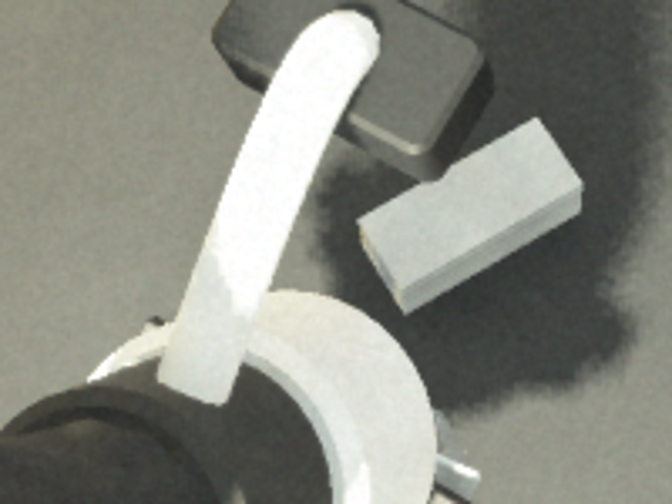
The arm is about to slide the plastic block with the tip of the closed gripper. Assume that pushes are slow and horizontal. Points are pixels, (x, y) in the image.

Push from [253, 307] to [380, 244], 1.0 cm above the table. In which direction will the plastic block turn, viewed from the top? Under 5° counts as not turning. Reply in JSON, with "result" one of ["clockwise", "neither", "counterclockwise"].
{"result": "neither"}
